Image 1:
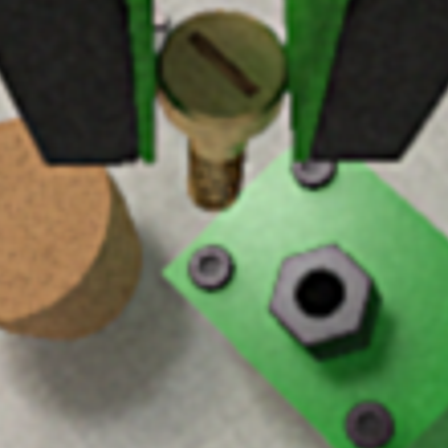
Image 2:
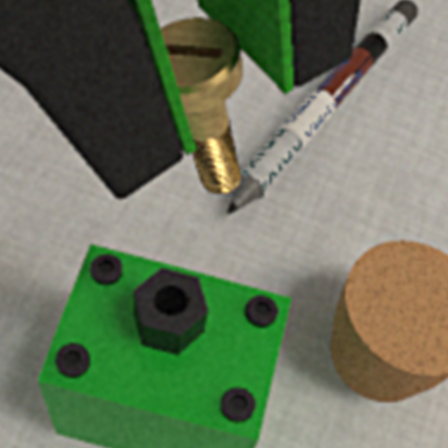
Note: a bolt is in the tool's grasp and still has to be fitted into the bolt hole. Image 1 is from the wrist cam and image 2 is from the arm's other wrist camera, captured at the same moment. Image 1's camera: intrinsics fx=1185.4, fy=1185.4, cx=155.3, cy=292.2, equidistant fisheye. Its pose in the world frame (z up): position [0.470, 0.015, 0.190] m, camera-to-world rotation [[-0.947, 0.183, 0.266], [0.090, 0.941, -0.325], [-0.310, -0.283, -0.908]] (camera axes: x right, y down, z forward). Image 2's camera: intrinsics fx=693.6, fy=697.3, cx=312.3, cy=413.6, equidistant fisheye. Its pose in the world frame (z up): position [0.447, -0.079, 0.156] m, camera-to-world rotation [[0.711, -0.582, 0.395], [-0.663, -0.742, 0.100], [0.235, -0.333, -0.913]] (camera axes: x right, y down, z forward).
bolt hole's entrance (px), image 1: (319, 293)
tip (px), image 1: (214, 188)
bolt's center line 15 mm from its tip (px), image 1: (218, 130)
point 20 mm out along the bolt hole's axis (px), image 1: (288, 244)
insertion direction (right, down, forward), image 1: [0.31, 0.28, 0.91]
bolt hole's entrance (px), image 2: (171, 299)
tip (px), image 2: (220, 177)
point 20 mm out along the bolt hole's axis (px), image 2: (178, 238)
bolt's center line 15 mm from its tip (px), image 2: (205, 119)
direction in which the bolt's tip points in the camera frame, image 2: [0.01, 0.18, 0.98]
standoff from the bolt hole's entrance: 3.5 cm
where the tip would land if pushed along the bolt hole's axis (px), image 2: (198, 294)
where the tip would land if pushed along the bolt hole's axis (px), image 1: (283, 283)

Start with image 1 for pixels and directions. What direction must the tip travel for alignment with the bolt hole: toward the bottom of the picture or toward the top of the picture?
down

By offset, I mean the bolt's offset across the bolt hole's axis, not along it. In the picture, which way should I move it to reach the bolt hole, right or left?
right

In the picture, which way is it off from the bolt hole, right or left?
left

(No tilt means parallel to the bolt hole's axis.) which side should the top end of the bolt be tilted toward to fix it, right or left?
left

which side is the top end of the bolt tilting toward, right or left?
right

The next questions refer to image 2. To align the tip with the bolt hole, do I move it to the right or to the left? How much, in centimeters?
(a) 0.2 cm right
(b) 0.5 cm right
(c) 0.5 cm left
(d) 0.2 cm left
c

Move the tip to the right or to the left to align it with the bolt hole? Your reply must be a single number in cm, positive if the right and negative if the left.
-0.5

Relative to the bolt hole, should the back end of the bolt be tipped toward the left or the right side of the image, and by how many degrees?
Toward the right side, 13 degrees

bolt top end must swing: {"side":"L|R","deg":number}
{"side":"R","deg":13}
